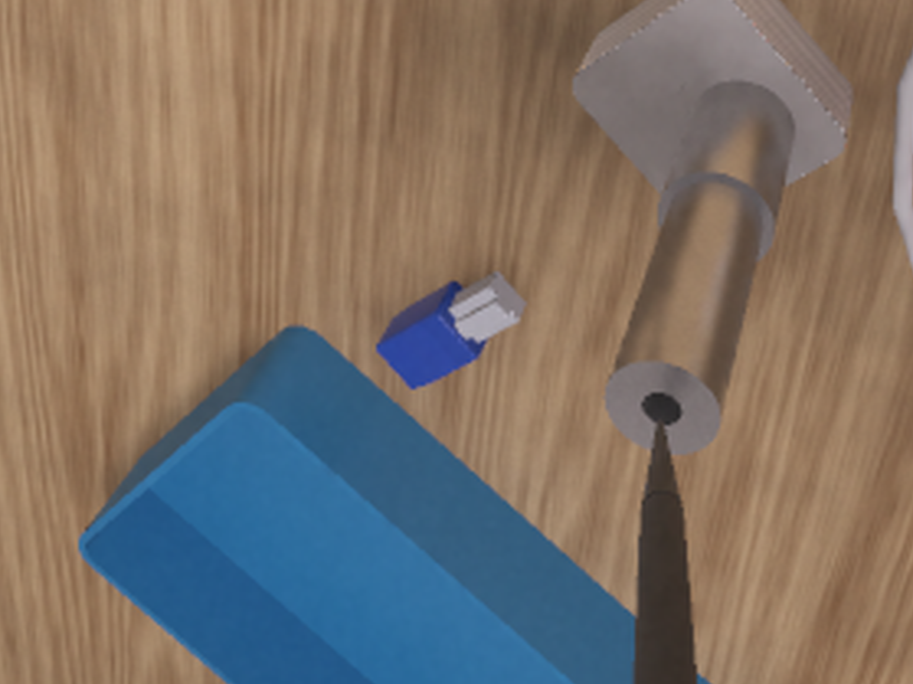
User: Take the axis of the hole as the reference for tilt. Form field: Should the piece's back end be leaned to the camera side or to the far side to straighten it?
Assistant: The back end should be leaned 35° to the far side.

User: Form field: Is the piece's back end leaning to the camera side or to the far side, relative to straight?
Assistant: The back end leans 35° to the camera side.

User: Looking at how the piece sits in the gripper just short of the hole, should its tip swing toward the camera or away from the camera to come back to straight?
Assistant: Its tip should swing 35° toward the camera.

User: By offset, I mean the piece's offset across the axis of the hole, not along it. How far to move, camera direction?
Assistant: 2.3 mm toward the camera.

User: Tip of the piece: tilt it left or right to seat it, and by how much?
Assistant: Right by 4°

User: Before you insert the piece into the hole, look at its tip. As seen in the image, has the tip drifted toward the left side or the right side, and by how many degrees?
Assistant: The left side, 4 degrees
